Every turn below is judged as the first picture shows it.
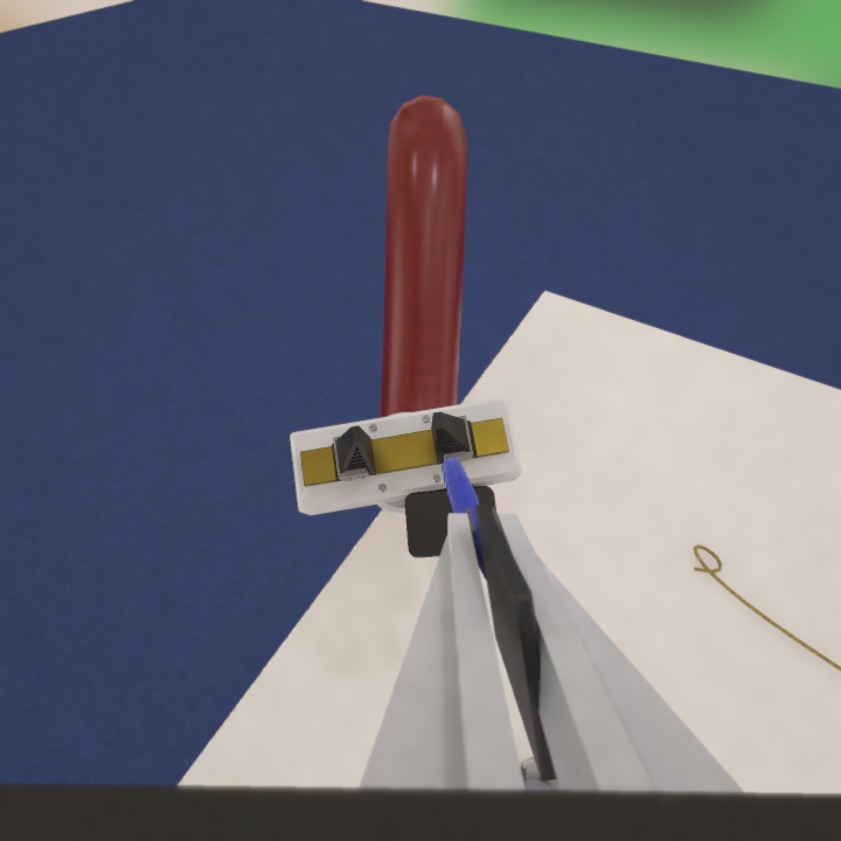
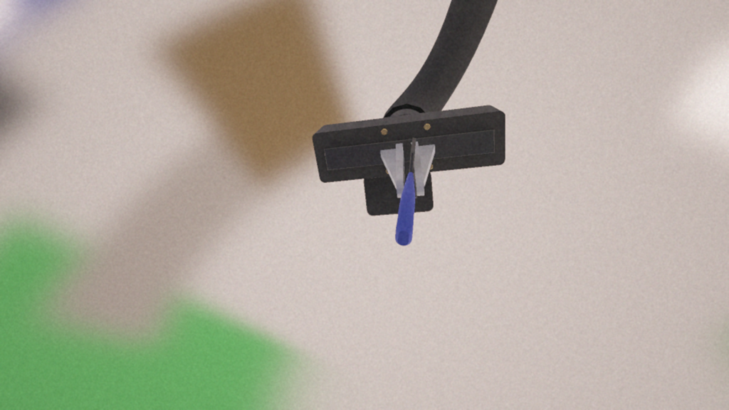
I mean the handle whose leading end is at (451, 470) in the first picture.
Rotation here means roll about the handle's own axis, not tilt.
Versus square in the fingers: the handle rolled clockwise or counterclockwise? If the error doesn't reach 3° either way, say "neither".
Counterclockwise
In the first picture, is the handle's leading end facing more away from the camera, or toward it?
Away
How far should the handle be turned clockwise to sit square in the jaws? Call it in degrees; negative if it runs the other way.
10
